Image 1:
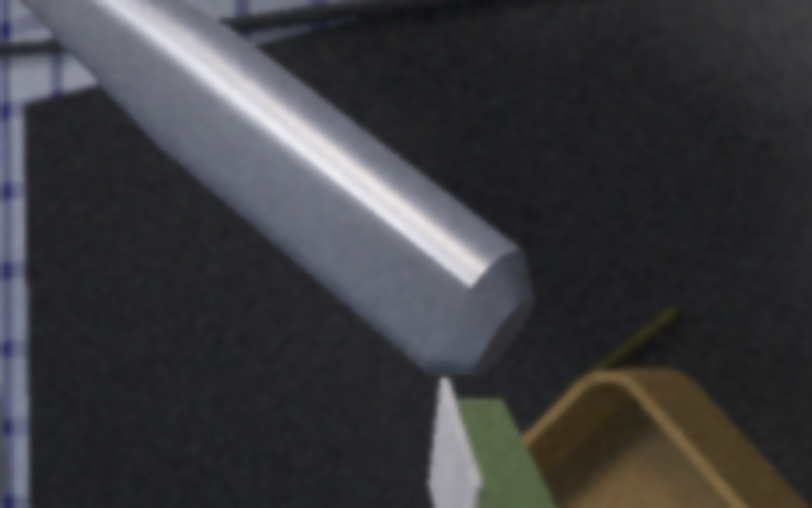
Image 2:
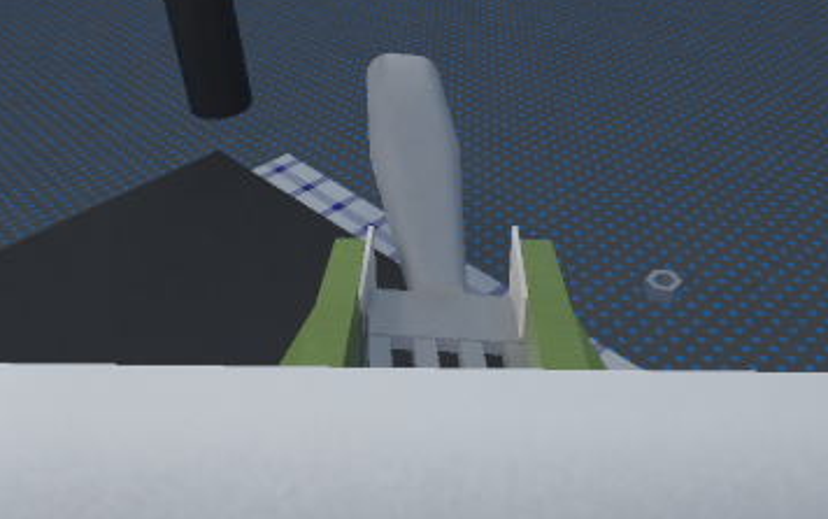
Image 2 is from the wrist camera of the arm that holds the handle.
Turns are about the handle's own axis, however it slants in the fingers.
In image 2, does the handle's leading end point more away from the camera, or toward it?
away

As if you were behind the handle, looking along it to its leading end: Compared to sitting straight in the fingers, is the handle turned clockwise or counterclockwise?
clockwise
